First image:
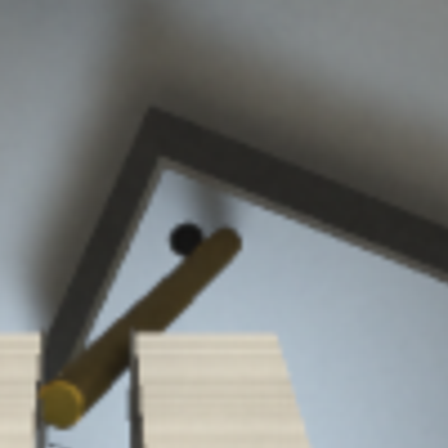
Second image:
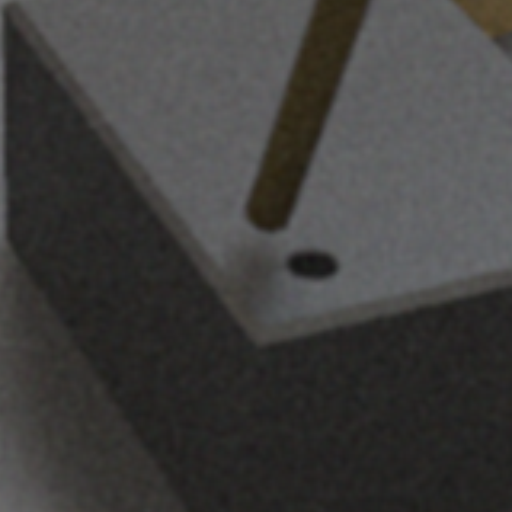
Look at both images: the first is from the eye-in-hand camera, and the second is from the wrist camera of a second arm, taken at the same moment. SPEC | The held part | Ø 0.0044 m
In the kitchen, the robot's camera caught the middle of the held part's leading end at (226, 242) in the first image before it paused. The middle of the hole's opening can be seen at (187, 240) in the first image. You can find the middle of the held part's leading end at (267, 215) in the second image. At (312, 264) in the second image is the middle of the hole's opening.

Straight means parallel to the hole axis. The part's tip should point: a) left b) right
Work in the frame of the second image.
b

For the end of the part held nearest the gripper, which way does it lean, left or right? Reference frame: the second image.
right

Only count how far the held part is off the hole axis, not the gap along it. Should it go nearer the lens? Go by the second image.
Yes

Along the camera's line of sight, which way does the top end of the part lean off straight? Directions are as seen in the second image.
Toward the camera

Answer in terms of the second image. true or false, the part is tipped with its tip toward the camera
false

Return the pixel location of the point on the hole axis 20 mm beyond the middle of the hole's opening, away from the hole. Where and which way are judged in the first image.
(199, 294)

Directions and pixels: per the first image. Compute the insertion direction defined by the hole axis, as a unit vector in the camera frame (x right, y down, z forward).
[-0.01, -0.20, 0.98]

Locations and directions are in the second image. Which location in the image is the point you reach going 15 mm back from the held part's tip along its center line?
(305, 107)

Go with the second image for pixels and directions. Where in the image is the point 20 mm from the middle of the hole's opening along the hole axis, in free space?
(331, 69)

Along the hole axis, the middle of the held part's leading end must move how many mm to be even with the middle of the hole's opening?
3.1 mm

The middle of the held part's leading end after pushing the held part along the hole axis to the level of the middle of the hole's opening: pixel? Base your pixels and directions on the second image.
(264, 243)

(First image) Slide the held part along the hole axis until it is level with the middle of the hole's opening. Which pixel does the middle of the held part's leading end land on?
(224, 234)

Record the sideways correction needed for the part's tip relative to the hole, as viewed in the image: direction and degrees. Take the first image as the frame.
Left, 16°

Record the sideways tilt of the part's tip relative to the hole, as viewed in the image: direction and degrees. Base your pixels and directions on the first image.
Right, 16°
